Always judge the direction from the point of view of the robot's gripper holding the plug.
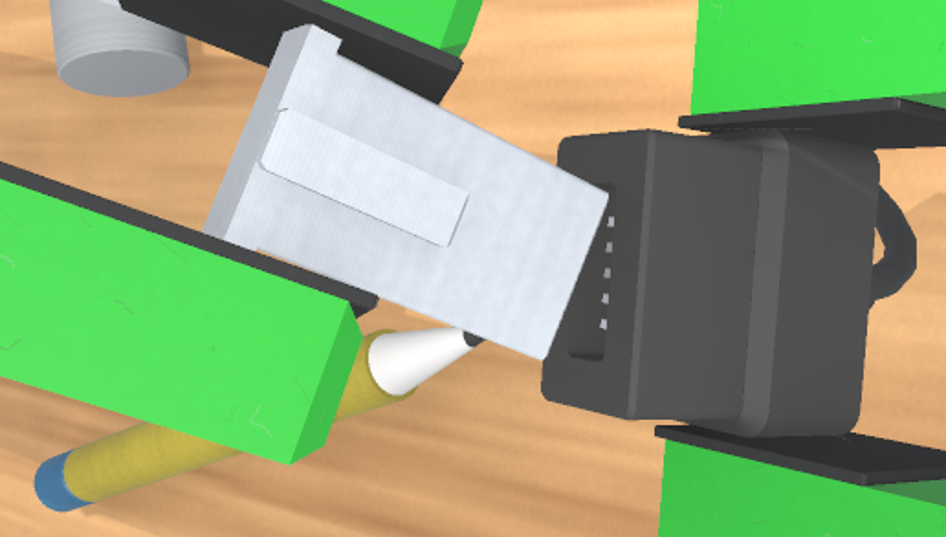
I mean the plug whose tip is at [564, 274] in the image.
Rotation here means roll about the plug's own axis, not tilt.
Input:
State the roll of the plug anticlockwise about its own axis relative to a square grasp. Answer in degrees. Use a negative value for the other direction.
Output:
-6
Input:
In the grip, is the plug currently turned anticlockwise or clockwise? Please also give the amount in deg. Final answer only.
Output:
6° clockwise
